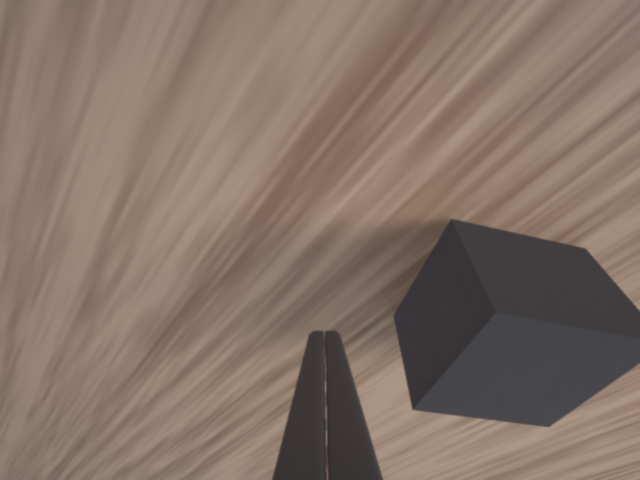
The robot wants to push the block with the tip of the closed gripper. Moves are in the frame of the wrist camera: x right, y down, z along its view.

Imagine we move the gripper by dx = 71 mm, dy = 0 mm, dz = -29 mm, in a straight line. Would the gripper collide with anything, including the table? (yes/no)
no

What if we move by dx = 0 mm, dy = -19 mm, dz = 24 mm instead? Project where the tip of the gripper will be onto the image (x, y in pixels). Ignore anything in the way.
(323, 268)

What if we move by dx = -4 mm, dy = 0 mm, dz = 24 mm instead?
(312, 317)

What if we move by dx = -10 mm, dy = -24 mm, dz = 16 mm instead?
(295, 255)
